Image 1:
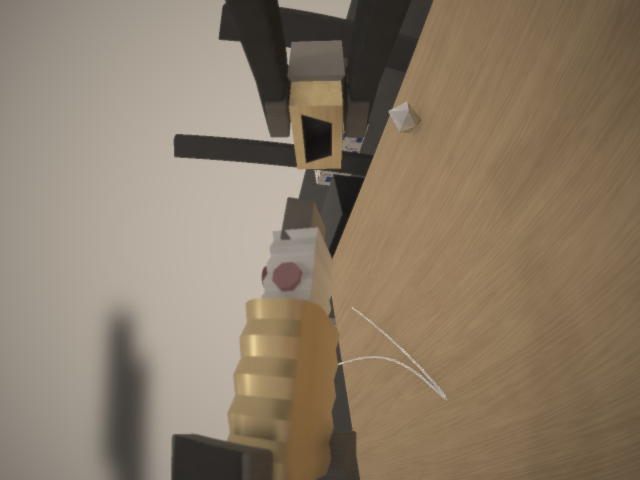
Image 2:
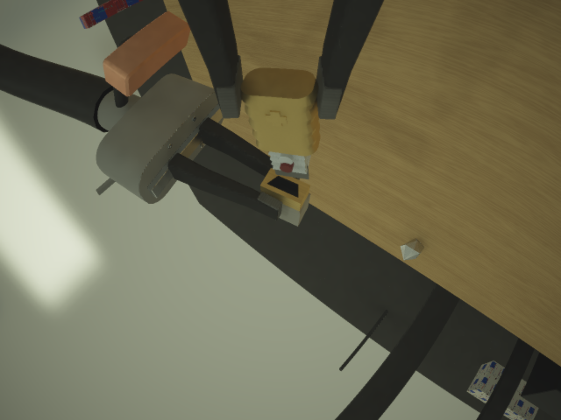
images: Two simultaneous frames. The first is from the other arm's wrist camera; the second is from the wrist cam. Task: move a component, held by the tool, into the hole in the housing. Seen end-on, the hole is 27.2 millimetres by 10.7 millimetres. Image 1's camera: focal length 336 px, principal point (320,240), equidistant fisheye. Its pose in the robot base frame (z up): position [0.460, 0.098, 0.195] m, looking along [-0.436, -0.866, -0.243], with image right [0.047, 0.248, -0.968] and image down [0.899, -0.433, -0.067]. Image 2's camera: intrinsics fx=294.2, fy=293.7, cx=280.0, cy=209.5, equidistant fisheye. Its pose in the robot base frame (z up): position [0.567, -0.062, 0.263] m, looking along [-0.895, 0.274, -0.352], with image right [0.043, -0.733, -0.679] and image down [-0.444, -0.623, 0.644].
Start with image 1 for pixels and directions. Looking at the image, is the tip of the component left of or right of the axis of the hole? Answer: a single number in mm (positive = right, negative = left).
-3
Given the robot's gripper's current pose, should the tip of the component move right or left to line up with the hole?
right
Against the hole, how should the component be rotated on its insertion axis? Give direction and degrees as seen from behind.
Clockwise 13°
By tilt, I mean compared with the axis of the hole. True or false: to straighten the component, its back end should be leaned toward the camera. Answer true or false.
false
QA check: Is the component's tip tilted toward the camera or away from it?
The tip is tilted 6° away from the camera.
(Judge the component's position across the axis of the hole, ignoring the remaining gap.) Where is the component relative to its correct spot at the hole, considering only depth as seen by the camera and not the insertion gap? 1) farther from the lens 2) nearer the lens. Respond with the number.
1
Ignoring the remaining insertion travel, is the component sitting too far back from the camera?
Yes.
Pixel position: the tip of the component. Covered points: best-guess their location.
(309,216)
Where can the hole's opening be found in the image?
(317,140)
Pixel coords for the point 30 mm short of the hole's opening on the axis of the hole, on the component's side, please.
(317,207)
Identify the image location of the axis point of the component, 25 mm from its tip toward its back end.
(301,281)
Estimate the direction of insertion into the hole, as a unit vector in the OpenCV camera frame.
[0.00, -0.89, 0.45]
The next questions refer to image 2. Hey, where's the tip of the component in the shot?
(293,172)
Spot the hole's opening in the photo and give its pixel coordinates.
(285,185)
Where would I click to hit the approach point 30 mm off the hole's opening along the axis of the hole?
(286,163)
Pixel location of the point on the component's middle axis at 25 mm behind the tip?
(290,151)
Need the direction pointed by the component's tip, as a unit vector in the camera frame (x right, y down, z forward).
[0.13, 0.39, 0.91]
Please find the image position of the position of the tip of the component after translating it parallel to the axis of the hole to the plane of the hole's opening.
(291,192)
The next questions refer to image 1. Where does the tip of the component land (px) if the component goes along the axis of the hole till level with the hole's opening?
(310,153)
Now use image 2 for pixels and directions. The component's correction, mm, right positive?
-5 mm
